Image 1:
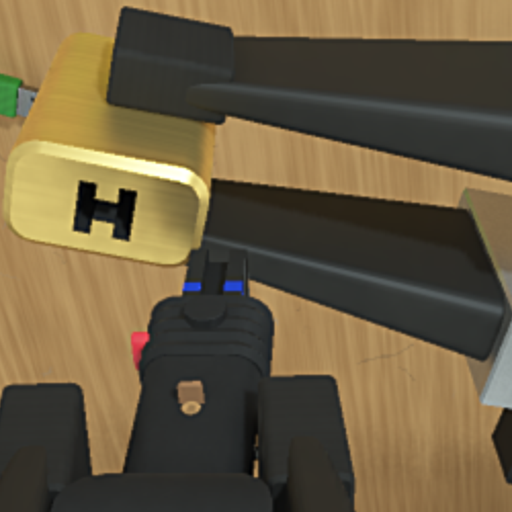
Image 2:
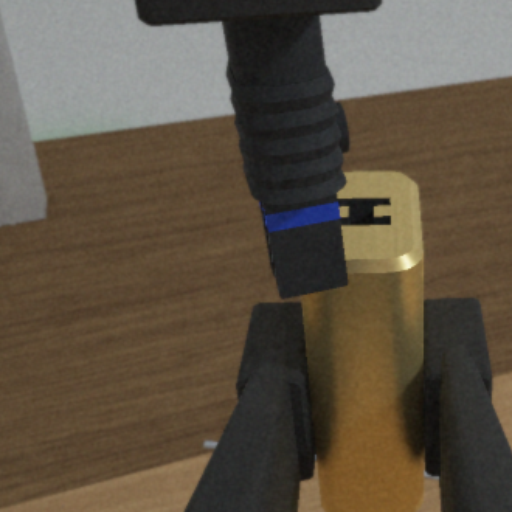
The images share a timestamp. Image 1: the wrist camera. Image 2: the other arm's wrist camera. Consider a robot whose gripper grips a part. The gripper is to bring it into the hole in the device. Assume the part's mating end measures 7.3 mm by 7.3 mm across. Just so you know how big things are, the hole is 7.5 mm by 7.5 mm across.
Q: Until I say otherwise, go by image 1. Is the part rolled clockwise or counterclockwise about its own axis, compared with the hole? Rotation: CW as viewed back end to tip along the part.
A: Counterclockwise
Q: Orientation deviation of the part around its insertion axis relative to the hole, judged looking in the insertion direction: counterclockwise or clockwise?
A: counterclockwise
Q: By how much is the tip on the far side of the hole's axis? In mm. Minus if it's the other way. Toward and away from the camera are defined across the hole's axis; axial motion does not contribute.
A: 6
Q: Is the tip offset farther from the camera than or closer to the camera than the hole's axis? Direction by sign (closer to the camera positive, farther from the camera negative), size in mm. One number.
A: -6
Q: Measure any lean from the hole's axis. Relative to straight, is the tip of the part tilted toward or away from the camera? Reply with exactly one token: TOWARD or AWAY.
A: TOWARD
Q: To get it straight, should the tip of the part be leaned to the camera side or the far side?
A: Lean it 3.4° to the far side.
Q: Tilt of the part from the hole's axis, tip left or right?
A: Right
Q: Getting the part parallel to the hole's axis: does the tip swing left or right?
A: Left
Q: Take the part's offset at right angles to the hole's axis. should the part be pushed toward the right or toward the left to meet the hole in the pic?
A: toward the left
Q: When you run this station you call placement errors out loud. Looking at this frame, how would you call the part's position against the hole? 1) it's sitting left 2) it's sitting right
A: 2
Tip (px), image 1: [221, 270]
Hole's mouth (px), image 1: [104, 211]
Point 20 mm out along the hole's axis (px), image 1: [82, 293]
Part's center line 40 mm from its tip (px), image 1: [187, 483]
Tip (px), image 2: [308, 277]
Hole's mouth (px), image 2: [361, 211]
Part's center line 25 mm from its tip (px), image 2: [274, 50]
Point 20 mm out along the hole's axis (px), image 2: [353, 56]
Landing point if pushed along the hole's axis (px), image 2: [309, 281]
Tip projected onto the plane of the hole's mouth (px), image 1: [221, 268]
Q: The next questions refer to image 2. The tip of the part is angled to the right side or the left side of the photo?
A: It is angled to the right side.
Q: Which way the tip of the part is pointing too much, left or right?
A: It points too much to the right.
